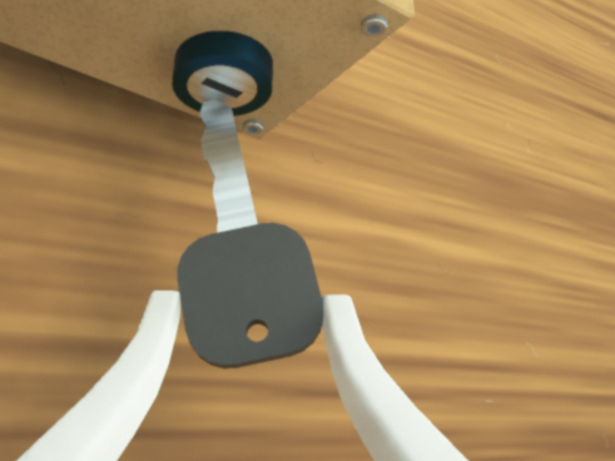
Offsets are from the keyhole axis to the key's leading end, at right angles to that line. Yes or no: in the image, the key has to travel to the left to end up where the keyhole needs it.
No

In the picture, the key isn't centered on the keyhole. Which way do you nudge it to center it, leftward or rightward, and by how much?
Rightward, 2.3 mm

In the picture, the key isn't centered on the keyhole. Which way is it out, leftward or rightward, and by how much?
Leftward, 2.3 mm

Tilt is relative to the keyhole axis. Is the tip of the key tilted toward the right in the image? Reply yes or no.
no

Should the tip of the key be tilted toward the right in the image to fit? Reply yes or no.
yes

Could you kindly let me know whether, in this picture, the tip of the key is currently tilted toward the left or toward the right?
The tip is tilted toward the left.

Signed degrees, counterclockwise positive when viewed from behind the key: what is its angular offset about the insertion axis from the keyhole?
+37

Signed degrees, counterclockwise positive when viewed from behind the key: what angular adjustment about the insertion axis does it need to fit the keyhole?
-37

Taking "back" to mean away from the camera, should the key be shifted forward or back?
forward

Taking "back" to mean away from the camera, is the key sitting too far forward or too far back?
too far back

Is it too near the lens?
No

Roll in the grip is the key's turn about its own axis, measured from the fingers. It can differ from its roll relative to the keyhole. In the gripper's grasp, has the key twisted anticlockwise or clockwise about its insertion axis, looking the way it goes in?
Anticlockwise

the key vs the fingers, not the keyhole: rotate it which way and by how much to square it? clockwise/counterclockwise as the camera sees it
clockwise, 4°
